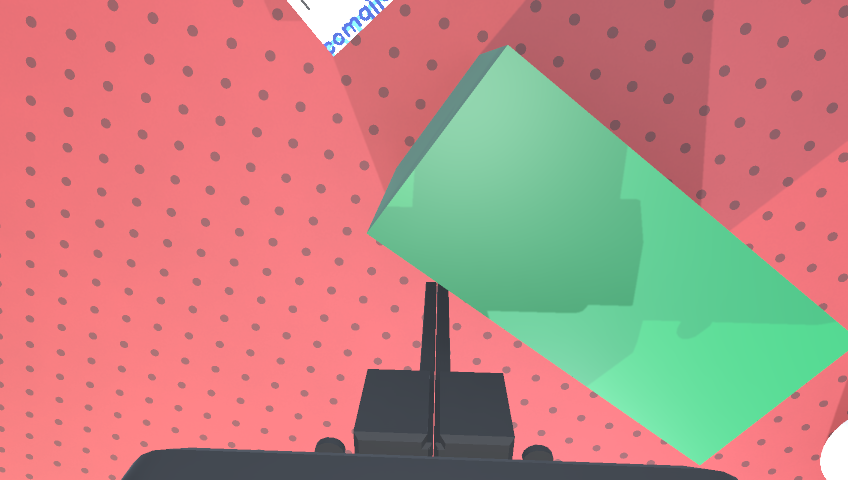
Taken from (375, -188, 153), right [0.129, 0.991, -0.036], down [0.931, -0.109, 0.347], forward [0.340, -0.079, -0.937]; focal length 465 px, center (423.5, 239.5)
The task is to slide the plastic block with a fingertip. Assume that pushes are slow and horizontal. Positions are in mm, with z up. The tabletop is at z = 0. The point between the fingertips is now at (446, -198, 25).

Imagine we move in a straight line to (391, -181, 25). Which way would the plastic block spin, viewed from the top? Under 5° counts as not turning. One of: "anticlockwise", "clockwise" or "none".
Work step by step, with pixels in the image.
The push goes from (436, 313) to (477, 126).
In the image, it goes mostly up.
The center of mass is at (576, 234). Projected to the push's height, it's at (568, 225).
The push's line passes left of the center of mass.
Pushing up, left of the center of mass, turns it clockwise.
Answer: clockwise
